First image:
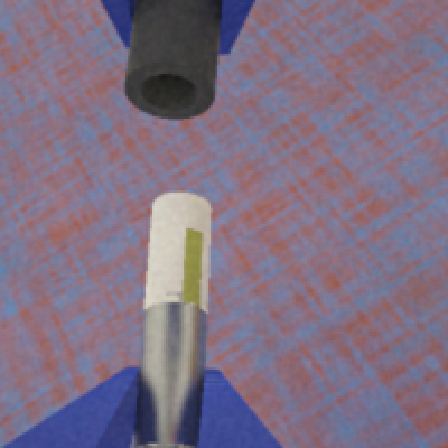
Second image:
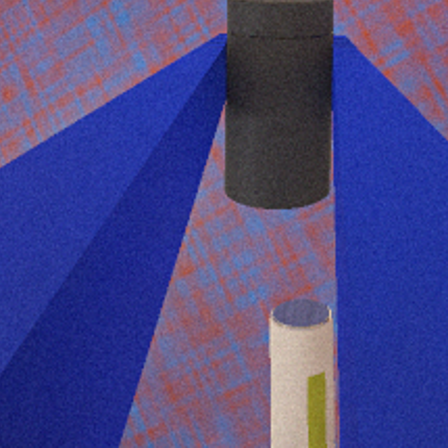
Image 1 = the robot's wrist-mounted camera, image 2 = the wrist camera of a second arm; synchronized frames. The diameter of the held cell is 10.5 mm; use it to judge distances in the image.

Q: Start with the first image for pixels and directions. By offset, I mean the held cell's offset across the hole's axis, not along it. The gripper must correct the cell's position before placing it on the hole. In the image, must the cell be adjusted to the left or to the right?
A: To the left

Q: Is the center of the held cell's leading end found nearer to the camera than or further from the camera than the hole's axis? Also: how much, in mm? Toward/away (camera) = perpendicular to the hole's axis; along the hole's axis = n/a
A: further, 3 mm

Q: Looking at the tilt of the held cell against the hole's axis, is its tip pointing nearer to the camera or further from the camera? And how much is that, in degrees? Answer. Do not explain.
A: further, 4.8 degrees

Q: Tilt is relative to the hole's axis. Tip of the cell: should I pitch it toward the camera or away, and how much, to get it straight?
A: Toward, 4.8°
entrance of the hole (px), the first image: (169, 92)
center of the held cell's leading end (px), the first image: (181, 206)
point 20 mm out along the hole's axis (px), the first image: (159, 186)
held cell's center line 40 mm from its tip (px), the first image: (169, 428)
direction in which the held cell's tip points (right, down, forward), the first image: [0.04, -0.89, 0.46]
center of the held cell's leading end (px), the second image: (301, 312)
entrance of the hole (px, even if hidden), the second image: (277, 187)
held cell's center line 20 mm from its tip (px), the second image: (303, 438)
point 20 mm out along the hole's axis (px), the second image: (275, 310)
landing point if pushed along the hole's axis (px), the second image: (303, 180)
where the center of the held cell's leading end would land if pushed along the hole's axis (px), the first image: (191, 105)
